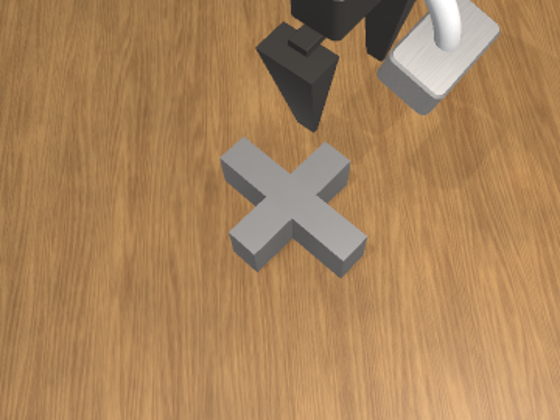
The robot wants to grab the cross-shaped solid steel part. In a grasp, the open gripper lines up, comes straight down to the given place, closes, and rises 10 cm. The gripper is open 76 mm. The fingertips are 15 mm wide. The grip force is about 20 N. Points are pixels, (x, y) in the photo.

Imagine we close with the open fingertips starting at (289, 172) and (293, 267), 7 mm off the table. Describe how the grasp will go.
It's held firmly, and lifts cleanly.
